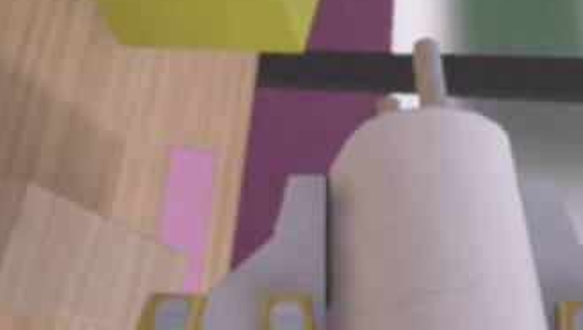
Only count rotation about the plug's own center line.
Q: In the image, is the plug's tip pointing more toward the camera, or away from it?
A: away

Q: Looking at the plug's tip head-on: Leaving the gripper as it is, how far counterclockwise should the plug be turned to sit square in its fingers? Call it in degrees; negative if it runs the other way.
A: -14

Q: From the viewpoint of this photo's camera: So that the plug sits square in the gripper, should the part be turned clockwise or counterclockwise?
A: counterclockwise

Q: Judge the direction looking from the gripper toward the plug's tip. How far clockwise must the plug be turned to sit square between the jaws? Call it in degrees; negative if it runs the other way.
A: -14
